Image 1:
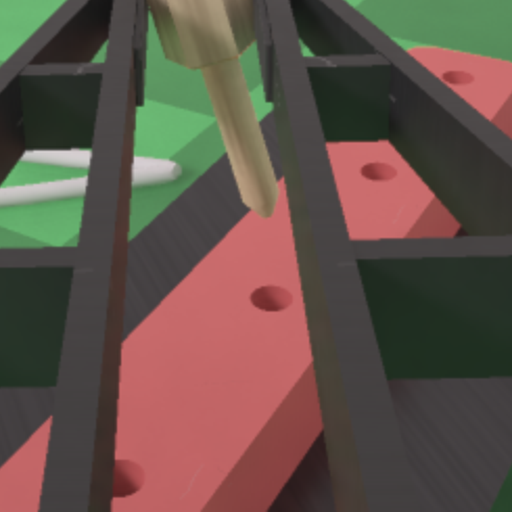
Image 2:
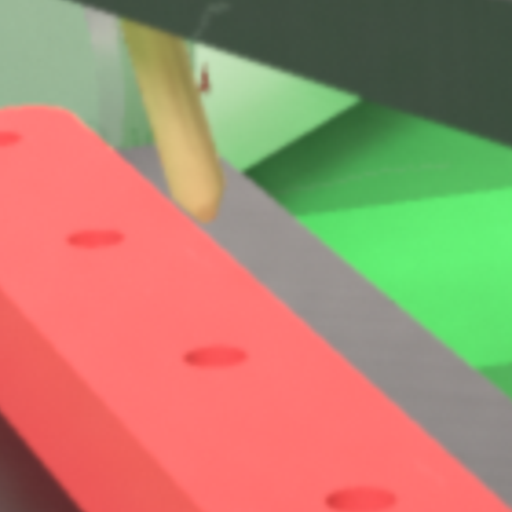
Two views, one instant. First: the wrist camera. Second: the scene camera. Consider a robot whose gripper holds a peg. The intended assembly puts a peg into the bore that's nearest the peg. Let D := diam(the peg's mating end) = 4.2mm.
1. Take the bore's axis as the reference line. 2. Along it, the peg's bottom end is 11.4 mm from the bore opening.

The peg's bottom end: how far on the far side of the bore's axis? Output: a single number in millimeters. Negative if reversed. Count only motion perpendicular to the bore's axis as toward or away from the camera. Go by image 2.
-0.5
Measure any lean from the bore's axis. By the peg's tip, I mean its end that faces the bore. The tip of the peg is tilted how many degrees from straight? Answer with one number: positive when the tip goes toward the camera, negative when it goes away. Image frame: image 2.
-8.9°
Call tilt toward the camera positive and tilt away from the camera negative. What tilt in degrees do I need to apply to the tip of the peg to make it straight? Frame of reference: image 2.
+8.9°
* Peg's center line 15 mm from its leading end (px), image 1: (229, 96)
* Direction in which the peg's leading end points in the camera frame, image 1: [0.30, 0.90, 0.31]
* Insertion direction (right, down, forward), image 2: [0.06, 0.93, 0.36]
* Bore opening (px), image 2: (215, 356)
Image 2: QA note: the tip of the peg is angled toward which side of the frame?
Right
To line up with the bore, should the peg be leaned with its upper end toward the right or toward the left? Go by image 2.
Its upper end should be leaned toward the right.
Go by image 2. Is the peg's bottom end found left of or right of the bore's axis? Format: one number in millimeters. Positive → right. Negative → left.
-0.2
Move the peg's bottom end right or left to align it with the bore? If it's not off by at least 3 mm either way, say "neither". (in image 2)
neither
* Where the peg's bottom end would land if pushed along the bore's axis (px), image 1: (267, 299)
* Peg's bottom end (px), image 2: (207, 218)
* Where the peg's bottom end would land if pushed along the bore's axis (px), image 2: (213, 359)
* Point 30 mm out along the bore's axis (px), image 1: (270, 63)
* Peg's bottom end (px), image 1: (267, 214)
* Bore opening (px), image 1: (271, 298)
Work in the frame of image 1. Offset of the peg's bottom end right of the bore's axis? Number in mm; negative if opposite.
-0.5
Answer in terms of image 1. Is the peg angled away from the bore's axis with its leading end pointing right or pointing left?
Right
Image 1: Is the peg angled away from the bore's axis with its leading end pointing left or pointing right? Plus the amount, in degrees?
15.3 degrees right
